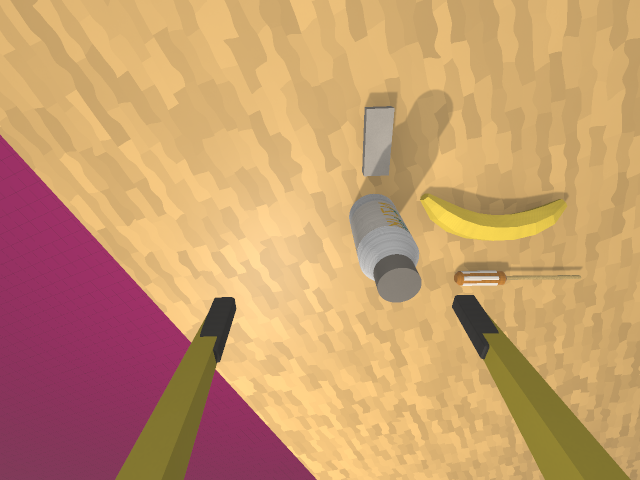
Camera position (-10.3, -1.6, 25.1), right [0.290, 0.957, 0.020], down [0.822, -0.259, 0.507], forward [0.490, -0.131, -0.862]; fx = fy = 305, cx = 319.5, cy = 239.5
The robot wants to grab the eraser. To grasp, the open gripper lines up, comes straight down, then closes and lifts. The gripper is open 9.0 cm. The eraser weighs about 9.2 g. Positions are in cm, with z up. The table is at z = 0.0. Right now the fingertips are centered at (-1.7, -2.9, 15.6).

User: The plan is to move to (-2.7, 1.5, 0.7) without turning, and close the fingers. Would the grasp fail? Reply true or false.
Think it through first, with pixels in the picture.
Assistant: Open fingertips: (322, 153) and (434, 153)
Their height above the table: 0.7 cm
Way in: clear.
The fingers overlap it by 0.4 cm from their tips.
Width at the pads: 2.0 cm
Once gripped, the pads press on it head-on.
Weight: about 9.2 g
Center of mass: (377, 142), 0.8 cm horizontally from the middle of where it's gripped
The pads can hold that.
Answer: false

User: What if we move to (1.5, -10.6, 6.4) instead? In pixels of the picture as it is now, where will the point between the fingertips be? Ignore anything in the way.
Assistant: (246, 273)

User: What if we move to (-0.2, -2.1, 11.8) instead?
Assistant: (361, 271)

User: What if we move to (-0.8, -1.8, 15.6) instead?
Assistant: (375, 311)

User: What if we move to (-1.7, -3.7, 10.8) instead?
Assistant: (323, 246)

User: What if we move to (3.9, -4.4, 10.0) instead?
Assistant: (336, 311)

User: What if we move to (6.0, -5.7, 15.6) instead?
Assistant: (331, 414)

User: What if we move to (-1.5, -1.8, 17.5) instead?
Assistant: (382, 335)

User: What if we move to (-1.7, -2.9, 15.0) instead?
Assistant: (343, 292)
